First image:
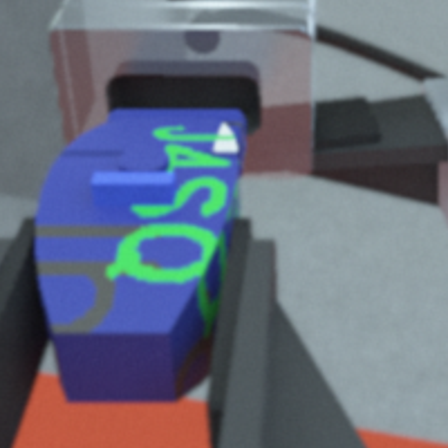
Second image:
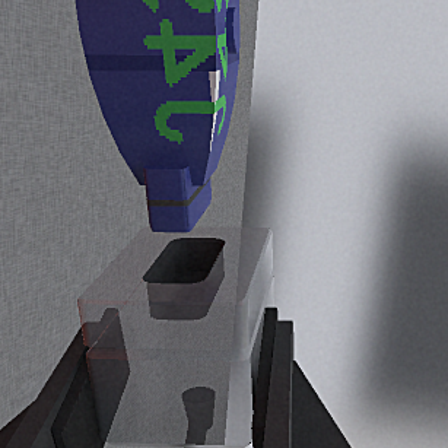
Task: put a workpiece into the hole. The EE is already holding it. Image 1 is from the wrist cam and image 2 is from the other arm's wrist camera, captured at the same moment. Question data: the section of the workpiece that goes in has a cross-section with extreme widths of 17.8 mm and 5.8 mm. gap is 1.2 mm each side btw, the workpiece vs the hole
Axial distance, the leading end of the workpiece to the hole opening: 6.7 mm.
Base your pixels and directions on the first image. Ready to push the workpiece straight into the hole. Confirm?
Yes. It's lined up and straight, so slide it straight in.
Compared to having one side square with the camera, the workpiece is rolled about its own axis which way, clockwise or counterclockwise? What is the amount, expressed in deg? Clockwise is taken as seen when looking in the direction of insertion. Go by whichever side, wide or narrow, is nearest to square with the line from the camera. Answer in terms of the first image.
17 deg counterclockwise
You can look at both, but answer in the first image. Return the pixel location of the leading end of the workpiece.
(178, 128)
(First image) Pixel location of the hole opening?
(184, 105)
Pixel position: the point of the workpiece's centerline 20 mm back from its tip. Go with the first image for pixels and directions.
(158, 207)
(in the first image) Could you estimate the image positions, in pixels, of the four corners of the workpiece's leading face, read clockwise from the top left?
(112, 109), (241, 109), (243, 147), (116, 146)
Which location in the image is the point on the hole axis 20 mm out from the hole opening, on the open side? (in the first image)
(165, 178)
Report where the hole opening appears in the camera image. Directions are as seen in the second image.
(186, 258)
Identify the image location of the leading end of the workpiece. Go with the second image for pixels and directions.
(183, 215)
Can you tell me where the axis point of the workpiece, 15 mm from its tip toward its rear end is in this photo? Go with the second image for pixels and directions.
(174, 110)
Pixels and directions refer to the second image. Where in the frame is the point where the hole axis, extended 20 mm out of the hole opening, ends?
(175, 123)
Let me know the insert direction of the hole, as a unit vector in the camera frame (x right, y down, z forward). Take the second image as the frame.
[0.00, 0.90, 0.44]
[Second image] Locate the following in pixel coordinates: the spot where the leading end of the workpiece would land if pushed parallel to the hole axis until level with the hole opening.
(186, 258)
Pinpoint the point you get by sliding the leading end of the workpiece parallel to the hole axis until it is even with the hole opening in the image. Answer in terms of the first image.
(184, 105)
